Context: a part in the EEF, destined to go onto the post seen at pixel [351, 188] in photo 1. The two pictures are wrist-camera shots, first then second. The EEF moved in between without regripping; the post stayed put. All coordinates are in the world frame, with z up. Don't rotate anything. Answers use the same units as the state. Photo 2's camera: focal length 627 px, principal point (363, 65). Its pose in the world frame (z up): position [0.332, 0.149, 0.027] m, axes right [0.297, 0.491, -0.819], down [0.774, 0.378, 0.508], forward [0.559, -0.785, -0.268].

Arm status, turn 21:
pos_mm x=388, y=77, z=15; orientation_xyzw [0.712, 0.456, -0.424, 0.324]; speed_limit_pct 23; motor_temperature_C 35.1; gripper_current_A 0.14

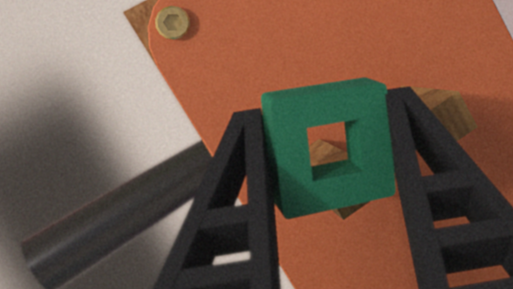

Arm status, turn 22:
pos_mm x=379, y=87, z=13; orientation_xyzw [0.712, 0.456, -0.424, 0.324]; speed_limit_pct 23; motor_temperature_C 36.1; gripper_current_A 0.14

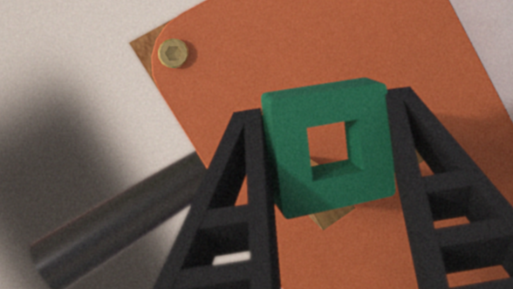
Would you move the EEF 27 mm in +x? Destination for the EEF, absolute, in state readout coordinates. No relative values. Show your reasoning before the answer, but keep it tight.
Now at x=379, y=87, z=13
Move by x=27, y=0, z=0
x: 379 + 27 = 406
y: 87 + 0 = 87
z: 13 + 0 = 13
=> x=406, y=87, z=13
